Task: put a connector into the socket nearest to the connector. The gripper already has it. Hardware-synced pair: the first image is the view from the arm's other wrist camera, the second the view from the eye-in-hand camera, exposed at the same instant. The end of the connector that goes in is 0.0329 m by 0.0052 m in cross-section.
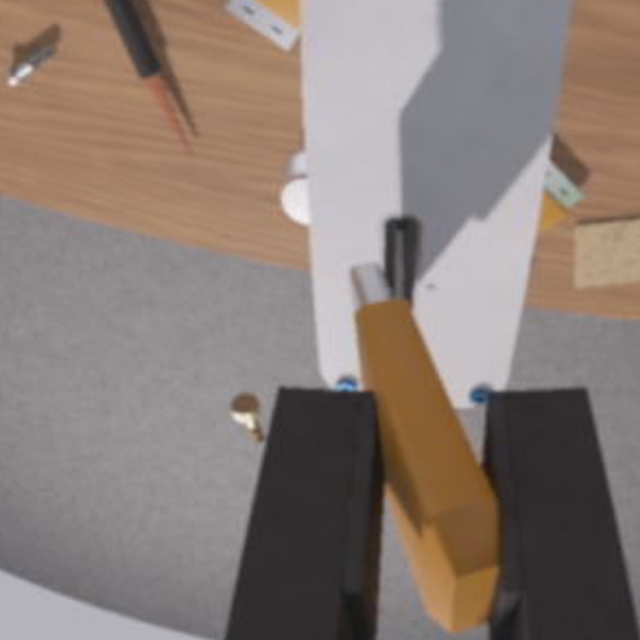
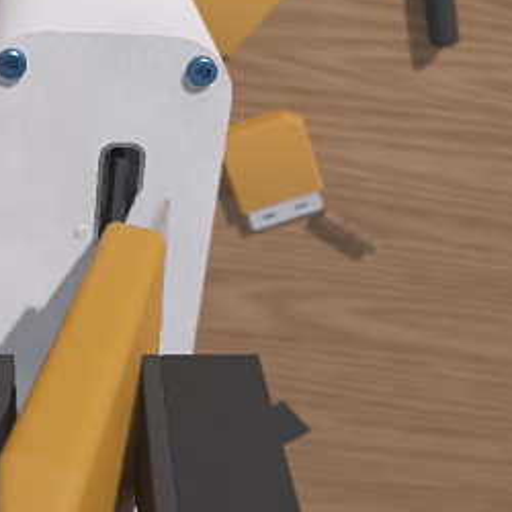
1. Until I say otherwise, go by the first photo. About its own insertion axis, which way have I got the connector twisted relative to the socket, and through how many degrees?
Counterclockwise, through 3 degrees.

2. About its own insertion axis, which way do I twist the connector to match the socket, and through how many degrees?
Clockwise, through 3 degrees.

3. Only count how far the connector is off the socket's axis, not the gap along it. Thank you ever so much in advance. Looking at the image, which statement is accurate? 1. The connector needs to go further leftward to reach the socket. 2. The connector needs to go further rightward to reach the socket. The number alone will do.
2

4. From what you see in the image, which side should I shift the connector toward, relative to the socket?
The right

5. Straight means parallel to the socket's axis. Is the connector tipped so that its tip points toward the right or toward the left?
Its tip points toward the left.

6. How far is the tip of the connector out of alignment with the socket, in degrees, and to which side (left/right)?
20 degrees, left

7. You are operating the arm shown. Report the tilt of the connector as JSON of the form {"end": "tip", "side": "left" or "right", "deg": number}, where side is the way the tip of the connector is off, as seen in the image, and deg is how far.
{"end": "tip", "side": "left", "deg": 20}
